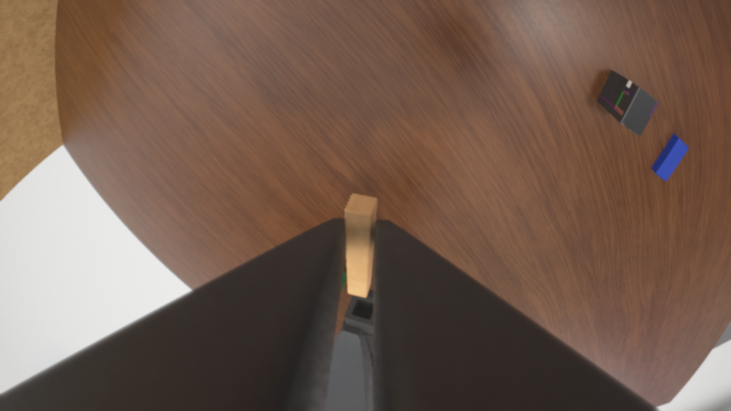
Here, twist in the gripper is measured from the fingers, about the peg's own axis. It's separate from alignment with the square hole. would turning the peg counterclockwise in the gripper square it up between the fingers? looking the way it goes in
yes
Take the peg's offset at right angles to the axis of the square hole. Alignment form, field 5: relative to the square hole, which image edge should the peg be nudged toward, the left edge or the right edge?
Right edge
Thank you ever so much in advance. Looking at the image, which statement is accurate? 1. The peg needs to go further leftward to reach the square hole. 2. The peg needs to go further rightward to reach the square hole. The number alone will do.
2
